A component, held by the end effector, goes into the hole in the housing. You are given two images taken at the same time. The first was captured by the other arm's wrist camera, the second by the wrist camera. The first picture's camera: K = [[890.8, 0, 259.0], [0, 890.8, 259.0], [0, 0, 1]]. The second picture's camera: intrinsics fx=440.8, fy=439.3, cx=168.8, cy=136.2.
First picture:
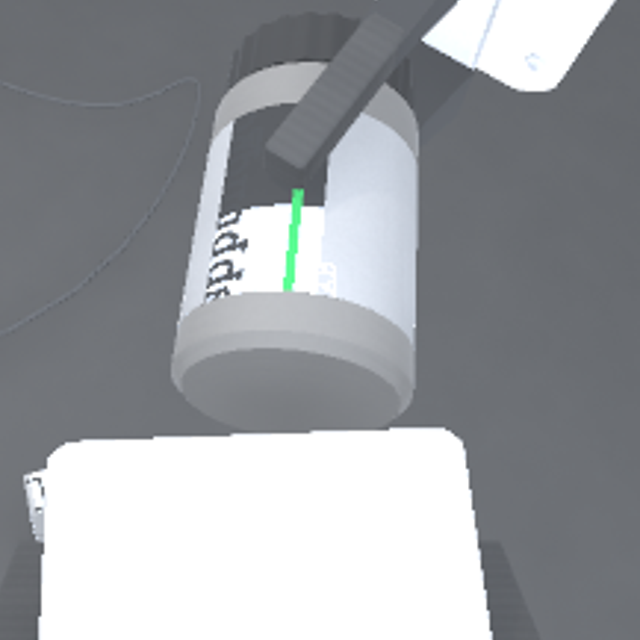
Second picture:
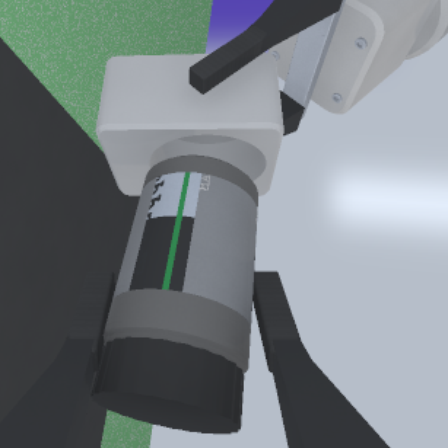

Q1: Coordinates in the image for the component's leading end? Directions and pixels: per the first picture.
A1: [289, 398]
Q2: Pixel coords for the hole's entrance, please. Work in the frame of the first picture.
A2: [256, 472]
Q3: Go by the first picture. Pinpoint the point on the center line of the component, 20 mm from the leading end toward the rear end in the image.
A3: [299, 293]
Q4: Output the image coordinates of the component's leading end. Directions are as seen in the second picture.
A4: [201, 187]
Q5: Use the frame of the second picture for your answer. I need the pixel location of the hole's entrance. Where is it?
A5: [207, 165]
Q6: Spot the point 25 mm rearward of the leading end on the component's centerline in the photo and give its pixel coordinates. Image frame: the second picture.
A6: [190, 251]
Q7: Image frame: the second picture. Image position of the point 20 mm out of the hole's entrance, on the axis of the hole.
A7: [207, 215]
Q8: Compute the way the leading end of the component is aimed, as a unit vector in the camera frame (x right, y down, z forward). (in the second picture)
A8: [0.18, -0.74, 0.65]
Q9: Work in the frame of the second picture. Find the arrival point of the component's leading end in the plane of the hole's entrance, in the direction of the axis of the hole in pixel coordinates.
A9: [201, 158]
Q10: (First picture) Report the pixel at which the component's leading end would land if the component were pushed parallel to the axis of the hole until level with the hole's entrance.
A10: [294, 473]
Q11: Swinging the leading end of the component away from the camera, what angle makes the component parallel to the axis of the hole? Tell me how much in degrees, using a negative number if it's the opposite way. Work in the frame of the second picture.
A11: -9
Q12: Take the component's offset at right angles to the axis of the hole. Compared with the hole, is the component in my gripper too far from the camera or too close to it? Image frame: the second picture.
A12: It's too close to the camera.
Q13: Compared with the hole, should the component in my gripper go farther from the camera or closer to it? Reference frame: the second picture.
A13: It should go farther from the camera.
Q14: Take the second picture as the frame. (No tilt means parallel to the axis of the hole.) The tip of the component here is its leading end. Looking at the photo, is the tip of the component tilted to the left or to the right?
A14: To the right.
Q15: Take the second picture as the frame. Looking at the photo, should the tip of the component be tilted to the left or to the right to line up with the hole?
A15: To the left.
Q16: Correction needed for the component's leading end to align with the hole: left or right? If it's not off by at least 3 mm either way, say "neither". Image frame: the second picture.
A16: neither
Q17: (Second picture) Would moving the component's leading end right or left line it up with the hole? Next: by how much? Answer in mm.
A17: 2.2 mm right
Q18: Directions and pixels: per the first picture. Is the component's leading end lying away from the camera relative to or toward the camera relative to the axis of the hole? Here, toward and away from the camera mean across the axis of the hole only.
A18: away
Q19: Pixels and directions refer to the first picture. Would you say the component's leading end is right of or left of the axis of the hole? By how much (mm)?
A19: 5.9 mm right
